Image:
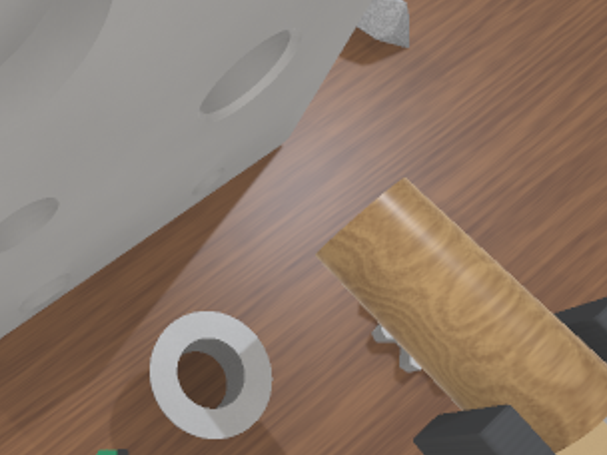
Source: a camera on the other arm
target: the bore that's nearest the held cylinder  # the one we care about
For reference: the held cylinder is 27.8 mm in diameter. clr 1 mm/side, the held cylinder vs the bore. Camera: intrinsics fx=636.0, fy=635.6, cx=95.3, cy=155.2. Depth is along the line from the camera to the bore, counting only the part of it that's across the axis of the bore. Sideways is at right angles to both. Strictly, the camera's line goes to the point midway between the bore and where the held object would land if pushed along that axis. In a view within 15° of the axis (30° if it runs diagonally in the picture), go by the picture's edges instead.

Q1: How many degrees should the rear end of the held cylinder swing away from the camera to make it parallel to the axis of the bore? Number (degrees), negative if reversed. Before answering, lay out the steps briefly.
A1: If it were straight, the held cylinder would be seen about 88° from end-on
It's seen about 88° from end-on
Its rear end leans 88 - 88 = 0°
Answer: 0
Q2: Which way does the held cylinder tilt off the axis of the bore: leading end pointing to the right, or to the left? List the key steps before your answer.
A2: Leading end at (359, 217)
50 mm back along its center line: (538, 393)
If it were straight, that would be at (528, 400)
The difference has a component of 11.5 px to the right
At about 4.94 px/mm, that's 11.5 / 4.94 = 2.3 mm
Its rear end leans asin(2.3 / 50) = 3° that way, so its leading end points to the left
Answer: left
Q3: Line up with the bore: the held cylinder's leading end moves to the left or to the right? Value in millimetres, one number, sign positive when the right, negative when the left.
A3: 3.4
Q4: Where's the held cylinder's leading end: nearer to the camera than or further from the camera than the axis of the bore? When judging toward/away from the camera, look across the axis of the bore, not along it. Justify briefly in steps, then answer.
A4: Leading end at (359, 217), bore at (249, 78)
Gap along the axis ≈ 42.9 mm
Pushed straight in, it lands at (242, 90)
Its miss has a component of 3.9 px further from the camera
Scale that way ≈ 1.1 px/mm
Offset = 3.9 / 1.1 = 3.5 mm
Answer: further
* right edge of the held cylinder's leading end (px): (405, 177)
